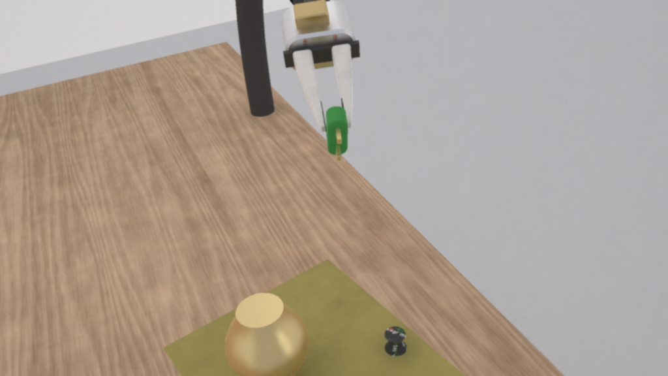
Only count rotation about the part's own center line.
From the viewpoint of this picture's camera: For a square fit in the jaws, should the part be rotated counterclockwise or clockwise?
Counterclockwise
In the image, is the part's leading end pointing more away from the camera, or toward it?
Toward
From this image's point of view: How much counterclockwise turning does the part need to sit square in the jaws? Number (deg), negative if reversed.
5
